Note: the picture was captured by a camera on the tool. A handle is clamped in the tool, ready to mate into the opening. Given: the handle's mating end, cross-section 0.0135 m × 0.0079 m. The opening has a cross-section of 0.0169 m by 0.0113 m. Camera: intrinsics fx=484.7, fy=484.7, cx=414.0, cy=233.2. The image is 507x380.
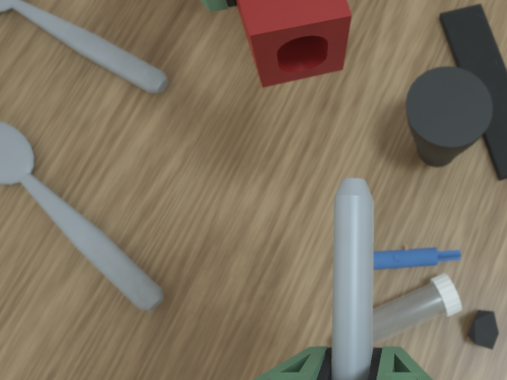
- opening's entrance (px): (302, 55)
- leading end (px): (354, 181)
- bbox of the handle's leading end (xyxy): [342, 178, 366, 184]
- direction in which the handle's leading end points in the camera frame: [0.00, -1.00, 0.07]
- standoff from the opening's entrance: 31 mm
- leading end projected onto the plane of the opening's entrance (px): (312, 47)
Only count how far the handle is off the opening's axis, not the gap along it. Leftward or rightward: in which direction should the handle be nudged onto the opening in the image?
Leftward
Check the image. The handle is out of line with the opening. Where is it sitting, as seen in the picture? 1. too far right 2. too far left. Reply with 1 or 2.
1
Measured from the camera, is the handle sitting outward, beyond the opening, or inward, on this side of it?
Inward
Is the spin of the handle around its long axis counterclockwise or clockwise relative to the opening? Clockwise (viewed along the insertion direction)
counterclockwise
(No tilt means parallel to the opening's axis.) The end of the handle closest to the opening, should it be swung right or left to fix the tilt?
It should be swung left.
